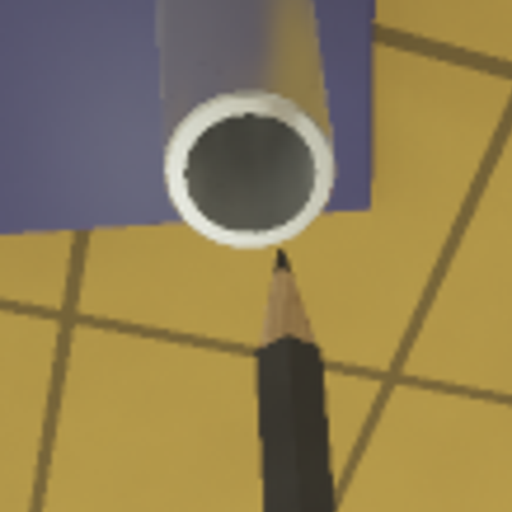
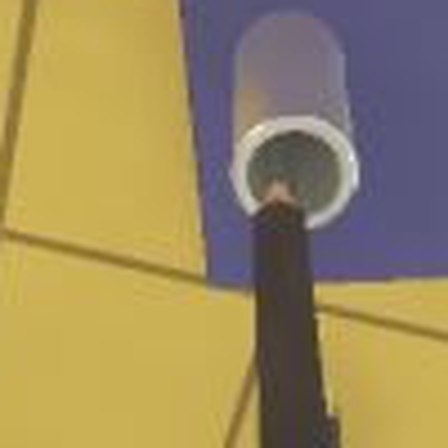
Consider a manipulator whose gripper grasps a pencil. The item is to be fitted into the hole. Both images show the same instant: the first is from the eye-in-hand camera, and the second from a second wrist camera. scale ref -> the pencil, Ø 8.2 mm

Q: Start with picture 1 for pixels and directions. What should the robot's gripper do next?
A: Tilt the pencil's tail end 3° closer to the camera, pivoting on its leading end. Shift the pencil 3 mm left and 4 mm closer to the camera. Then push it straight in.
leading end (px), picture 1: (281, 251)
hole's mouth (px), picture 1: (250, 176)
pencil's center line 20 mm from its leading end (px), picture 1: (291, 392)
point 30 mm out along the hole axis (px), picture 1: (267, 372)
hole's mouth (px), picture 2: (294, 176)
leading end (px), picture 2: (275, 178)
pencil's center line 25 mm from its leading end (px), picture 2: (281, 256)
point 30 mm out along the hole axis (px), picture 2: (299, 279)
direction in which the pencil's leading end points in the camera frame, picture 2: [-0.05, -0.58, 0.81]
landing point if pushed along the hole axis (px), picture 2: (275, 154)
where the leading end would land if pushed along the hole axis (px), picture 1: (276, 204)
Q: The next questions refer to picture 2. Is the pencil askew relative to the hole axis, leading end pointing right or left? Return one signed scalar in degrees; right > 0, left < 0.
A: -1
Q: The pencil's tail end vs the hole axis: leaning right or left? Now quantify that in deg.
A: 1° right
